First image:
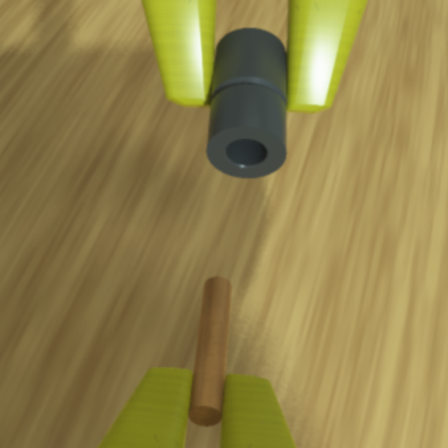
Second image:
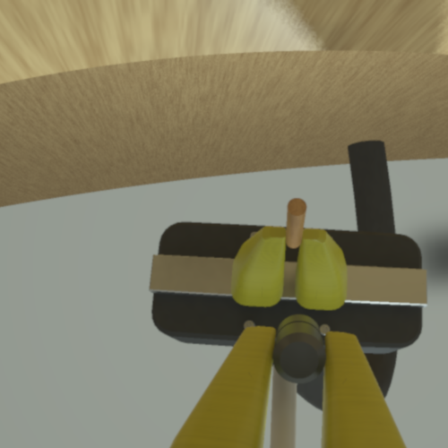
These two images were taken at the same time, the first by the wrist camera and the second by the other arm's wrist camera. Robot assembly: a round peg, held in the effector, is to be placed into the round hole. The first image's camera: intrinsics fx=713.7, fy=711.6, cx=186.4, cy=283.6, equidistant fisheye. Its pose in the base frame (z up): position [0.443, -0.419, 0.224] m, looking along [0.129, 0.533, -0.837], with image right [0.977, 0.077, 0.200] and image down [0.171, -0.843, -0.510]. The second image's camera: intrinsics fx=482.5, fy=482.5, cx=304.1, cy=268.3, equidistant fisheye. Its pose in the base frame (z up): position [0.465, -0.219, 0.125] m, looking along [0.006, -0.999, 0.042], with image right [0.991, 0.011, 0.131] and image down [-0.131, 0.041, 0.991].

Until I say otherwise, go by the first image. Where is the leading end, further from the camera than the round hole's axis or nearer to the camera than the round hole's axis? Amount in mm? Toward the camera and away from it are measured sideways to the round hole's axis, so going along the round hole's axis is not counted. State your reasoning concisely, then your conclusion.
The first image: leading end at [217, 287], round hole at [246, 153]
The second image: leading end at [297, 206], round hole at [298, 336]
Let g be the gap along the axis, d the offset away from the first image's camera, and s the offset to the right in the first image
s ≈ -3.3 mm
In the first image it looks 25.0 mm out along the axis: 0.76 g + 0.65 d + 0.01 s = 25.0
In the second image it looks 34.5 mm out along the axis: 0.22 g + 0.97 d - 0.1 s = 34.5
Solving: g = 3.5 mm, d = 34.4 mm
=> 34.4 mm further

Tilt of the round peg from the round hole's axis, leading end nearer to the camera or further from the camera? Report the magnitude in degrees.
19° further
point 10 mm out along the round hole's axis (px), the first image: [243, 207]
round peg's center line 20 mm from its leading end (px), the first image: [210, 366]
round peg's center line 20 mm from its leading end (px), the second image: [294, 230]
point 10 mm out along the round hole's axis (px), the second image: [298, 328]
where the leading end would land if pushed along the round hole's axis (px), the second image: [297, 206]
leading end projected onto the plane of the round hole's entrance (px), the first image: [219, 271]

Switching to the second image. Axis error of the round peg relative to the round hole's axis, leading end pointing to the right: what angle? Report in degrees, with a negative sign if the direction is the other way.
+2
